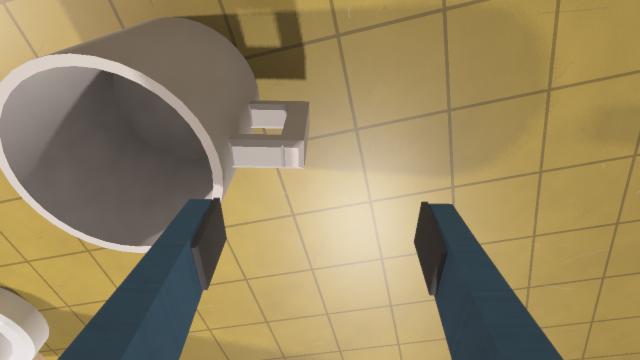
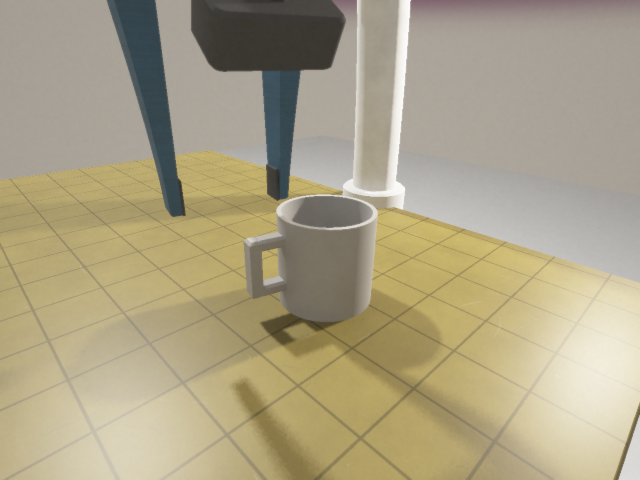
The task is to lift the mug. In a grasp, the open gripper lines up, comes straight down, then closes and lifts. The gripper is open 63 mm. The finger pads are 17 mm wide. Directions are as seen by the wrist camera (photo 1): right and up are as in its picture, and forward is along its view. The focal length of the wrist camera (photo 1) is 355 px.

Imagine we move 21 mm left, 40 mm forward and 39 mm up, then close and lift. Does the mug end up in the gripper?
Yes

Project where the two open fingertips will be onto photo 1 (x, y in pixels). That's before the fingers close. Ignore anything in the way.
[201, 119] and [344, 121]

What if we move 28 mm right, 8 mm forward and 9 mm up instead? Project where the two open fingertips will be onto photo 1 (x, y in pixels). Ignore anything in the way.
[309, 188] and [489, 192]

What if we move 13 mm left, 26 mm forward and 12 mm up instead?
[210, 180] and [367, 183]
